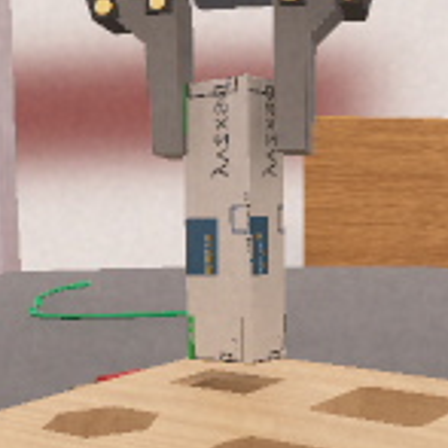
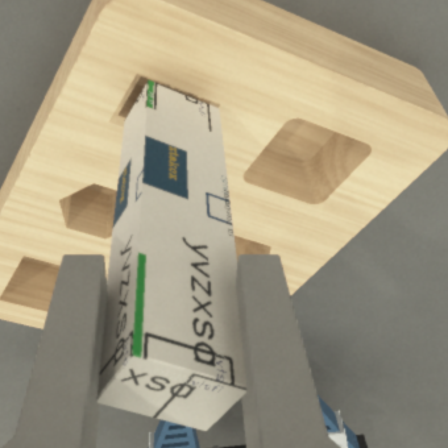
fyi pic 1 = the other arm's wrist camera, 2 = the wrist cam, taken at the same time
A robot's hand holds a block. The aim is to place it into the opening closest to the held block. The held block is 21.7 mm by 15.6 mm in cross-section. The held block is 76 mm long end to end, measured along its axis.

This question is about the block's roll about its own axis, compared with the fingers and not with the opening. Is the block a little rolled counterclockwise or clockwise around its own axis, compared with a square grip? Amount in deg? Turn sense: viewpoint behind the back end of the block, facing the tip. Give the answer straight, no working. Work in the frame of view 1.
27° clockwise
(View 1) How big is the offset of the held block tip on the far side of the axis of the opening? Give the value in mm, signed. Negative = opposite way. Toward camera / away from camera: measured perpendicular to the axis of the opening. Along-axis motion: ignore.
4
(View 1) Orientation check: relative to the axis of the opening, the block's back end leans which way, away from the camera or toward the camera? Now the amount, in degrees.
4° away
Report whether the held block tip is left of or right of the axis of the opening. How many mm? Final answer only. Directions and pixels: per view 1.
3 mm right
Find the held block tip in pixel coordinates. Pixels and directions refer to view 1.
[237, 358]
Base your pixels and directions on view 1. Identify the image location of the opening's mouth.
[227, 381]
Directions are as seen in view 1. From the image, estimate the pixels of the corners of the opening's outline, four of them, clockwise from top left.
[175, 382], [212, 371], [278, 380], [243, 391]
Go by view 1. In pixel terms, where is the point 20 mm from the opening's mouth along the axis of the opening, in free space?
[225, 308]
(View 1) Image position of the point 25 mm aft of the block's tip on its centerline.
[235, 267]
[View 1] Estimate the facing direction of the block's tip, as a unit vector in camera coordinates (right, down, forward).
[0.02, 0.97, 0.23]
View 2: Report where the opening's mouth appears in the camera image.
[164, 113]
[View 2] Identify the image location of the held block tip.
[171, 114]
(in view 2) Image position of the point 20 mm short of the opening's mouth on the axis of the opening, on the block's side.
[164, 164]
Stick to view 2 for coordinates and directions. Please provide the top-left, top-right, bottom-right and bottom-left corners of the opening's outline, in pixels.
[140, 80], [211, 106], [185, 143], [117, 119]
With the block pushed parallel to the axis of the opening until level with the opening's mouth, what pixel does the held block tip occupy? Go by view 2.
[171, 101]
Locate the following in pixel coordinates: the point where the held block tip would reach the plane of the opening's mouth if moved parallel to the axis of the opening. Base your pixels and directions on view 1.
[237, 377]
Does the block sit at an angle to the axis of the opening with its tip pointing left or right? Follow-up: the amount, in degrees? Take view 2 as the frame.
1° right
